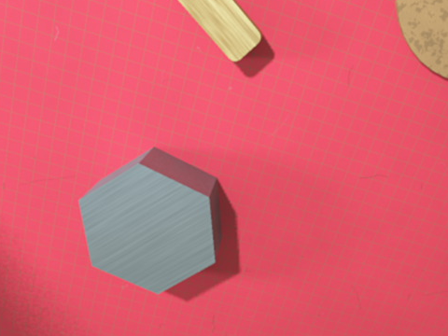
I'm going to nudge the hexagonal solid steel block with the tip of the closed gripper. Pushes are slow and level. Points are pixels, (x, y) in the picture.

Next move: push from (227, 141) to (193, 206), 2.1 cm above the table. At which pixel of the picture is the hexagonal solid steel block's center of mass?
(156, 220)

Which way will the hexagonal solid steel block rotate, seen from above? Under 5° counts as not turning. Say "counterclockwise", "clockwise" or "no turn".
clockwise
